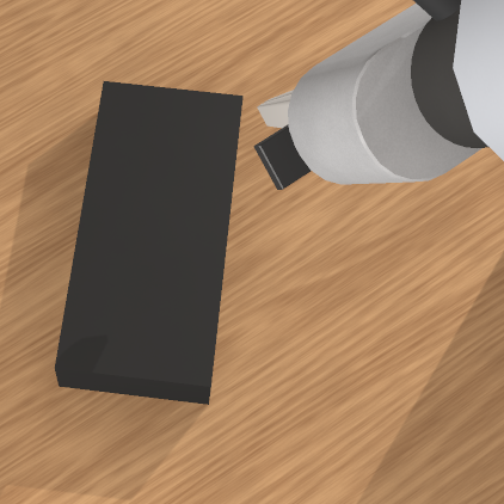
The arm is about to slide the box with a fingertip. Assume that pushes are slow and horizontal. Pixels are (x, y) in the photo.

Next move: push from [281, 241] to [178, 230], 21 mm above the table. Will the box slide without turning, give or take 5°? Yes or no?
Yes
